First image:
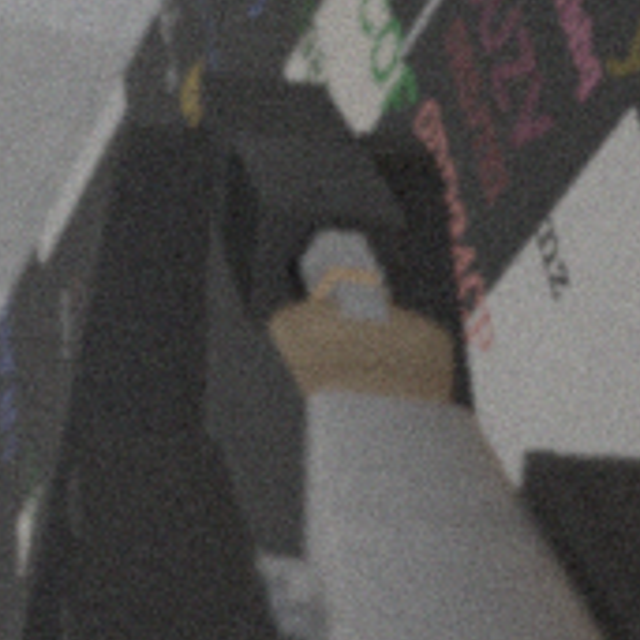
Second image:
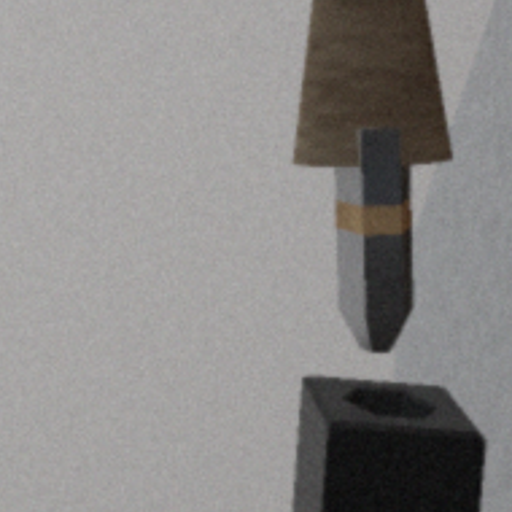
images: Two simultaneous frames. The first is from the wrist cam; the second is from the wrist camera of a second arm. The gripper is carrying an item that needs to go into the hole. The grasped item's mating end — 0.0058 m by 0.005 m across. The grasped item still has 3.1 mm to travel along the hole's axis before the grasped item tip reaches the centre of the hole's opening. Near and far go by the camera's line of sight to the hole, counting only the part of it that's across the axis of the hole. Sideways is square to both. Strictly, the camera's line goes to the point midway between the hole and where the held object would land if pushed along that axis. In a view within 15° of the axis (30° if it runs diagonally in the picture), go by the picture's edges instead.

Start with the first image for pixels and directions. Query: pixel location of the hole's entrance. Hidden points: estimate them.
(329, 275)
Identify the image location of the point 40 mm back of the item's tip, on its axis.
(412, 525)
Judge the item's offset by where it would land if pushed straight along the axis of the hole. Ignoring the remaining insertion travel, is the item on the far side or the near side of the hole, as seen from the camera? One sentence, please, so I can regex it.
It is on the near side.
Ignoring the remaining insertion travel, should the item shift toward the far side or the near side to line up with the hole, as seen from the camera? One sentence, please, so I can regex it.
It should shift toward the far side.
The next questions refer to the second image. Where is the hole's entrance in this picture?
(390, 402)
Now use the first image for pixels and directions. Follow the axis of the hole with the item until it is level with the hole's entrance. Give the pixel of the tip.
(327, 231)
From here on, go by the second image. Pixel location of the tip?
(376, 348)
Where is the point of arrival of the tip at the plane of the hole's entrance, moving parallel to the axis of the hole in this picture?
(373, 385)
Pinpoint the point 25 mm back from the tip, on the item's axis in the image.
(369, 35)
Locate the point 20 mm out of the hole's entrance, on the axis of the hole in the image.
(410, 147)
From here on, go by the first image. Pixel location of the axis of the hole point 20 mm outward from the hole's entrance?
(389, 399)
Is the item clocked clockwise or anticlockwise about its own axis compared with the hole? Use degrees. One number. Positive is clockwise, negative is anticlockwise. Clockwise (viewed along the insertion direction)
-2
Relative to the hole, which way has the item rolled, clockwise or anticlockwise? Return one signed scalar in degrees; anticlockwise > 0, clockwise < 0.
2
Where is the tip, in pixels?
(335, 247)
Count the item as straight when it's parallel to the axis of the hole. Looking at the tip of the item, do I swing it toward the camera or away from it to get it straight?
Toward
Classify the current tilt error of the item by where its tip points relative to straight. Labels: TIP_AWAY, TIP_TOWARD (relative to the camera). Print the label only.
TIP_AWAY
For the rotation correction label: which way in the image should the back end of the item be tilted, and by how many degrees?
Right, 5°
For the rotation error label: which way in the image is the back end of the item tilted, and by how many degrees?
Left, 5°
